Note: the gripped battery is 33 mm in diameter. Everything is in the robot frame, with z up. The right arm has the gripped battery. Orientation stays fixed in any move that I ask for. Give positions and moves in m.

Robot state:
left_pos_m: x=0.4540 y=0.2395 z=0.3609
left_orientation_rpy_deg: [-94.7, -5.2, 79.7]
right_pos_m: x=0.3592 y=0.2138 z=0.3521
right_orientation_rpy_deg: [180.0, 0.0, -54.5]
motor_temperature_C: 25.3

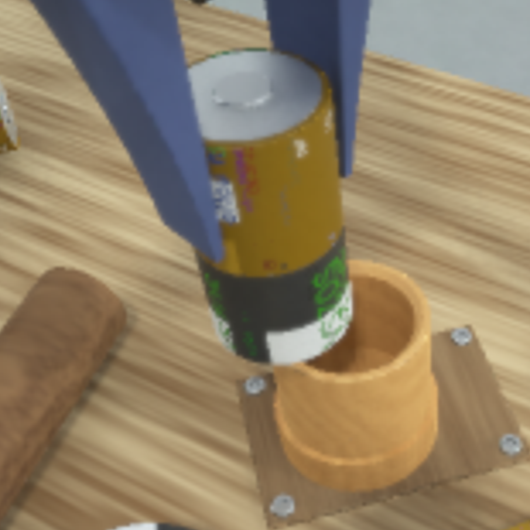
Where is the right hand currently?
x=0.3592 y=0.2138 z=0.3521
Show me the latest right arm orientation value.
[180.0, 0.0, -54.5]
